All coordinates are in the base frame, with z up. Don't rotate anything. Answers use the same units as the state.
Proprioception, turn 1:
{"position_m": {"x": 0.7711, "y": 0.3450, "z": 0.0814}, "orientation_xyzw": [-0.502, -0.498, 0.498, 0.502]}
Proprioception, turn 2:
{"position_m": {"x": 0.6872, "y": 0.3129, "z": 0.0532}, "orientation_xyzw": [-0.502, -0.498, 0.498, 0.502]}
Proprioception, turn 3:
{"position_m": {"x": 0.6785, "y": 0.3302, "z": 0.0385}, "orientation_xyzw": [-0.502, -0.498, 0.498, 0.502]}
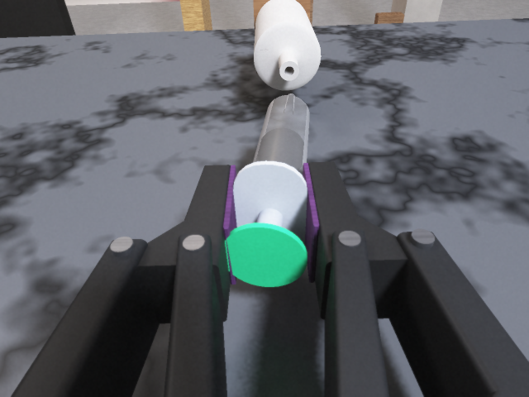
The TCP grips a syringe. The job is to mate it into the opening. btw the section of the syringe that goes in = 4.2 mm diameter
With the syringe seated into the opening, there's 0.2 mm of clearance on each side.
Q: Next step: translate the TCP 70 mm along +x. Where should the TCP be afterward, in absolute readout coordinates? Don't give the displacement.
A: {"x": 0.7485, "y": 0.3302, "z": 0.0385}
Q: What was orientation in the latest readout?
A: [-0.502, -0.498, 0.498, 0.502]
